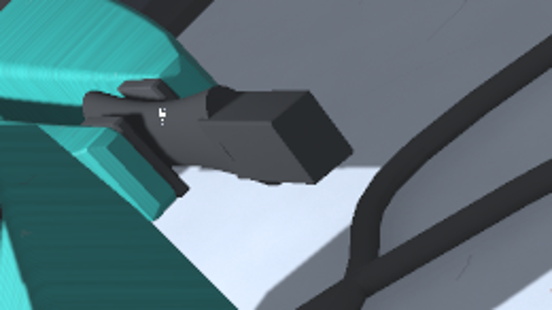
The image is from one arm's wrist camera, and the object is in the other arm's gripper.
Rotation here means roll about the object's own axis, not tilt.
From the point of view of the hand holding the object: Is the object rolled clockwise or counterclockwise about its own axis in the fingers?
counterclockwise
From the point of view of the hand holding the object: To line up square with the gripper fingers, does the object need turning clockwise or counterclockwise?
clockwise
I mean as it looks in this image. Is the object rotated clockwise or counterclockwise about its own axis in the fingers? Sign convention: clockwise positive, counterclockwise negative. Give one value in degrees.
6
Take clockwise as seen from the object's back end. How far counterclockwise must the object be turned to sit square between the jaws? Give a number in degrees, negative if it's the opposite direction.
-6
